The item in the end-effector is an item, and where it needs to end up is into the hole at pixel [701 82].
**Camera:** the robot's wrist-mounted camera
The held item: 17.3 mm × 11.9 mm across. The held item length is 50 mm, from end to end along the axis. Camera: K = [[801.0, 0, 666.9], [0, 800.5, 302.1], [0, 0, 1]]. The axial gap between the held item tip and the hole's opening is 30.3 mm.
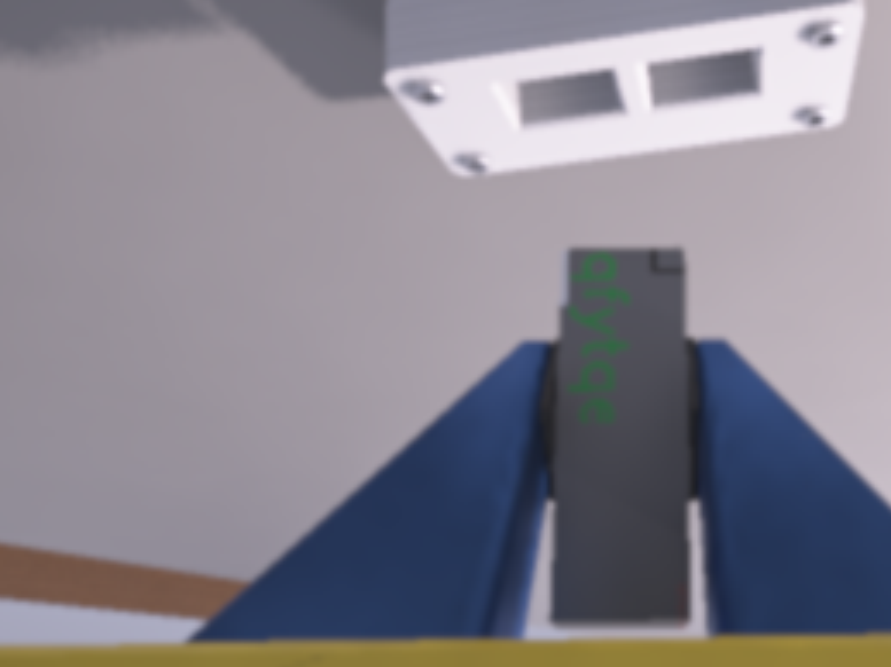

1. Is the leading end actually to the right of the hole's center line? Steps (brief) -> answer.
Leading end at (625, 259), hole at (701, 82)
Gap along the axis ≈ 30.3 mm
Pushed straight in, it lands at (610, 84)
Its miss has a component of 91.0 px left
Scale that way ≈ 6.23 px/mm
Offset = 91.0 / 6.23 = 14.6 mm
Answer: No
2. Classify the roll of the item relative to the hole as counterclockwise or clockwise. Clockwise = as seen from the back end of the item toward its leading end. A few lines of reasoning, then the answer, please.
Across its leading end, its midline runs from (572, 260) to (677, 259)
Matched to the hole, that would run from (573, 262) to (677, 257)
So it's rolled about 6° clockwise
Answer: Clockwise
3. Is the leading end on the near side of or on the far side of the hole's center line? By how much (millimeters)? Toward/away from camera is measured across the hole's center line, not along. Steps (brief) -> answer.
Leading end at (625, 259), hole at (701, 82)
Gap along the axis ≈ 30.3 mm
Pushed straight in, it lands at (610, 84)
Its miss has a component of 7.4 px to the near side
Scale that way ≈ 3.62 px/mm
Offset = 7.4 / 3.62 = 2.0 mm
Answer: 2.0 mm to the near side
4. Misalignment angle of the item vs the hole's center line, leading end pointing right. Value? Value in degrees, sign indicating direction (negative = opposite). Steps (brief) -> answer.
Leading end at (625, 259)
50 mm back along its center line: (623, 625)
If it were straight, that would be at (655, 623)
The difference has a component of 33.0 px left
At about 7.83 px/mm, that's 33.0 / 7.83 = 4.2 mm
Its back end leans asin(4.2 / 50) = 5° that way, so its leading end points right
Answer: 5
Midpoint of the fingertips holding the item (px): (625, 382)
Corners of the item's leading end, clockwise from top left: (568, 247), (678, 246), (677, 271), (576, 272)
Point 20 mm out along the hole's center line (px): (716, 193)
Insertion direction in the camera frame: [-0.09, -0.94, 0.32]
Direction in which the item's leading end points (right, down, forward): [-0.01, -0.95, 0.31]
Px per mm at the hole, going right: 6.2
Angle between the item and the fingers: 42 degrees
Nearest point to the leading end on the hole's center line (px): (723, 254)
